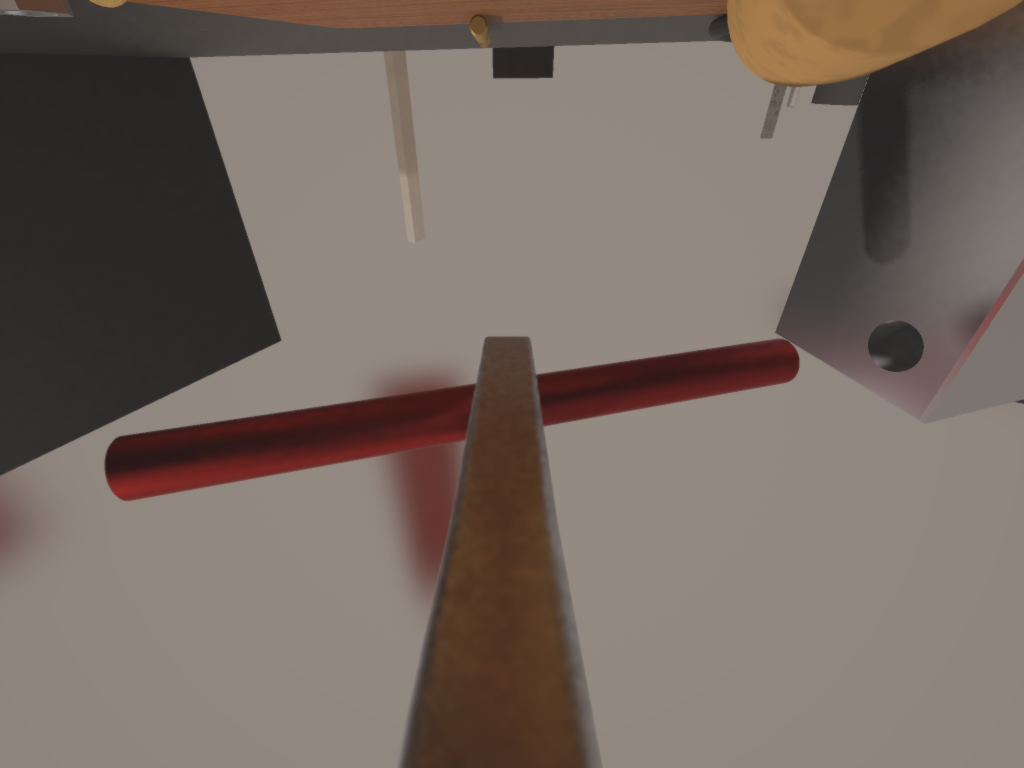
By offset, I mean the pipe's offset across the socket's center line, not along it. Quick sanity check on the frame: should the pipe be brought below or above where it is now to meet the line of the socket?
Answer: Below
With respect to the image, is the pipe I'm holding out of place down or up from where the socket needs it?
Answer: up
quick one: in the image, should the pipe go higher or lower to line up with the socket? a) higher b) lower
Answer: b
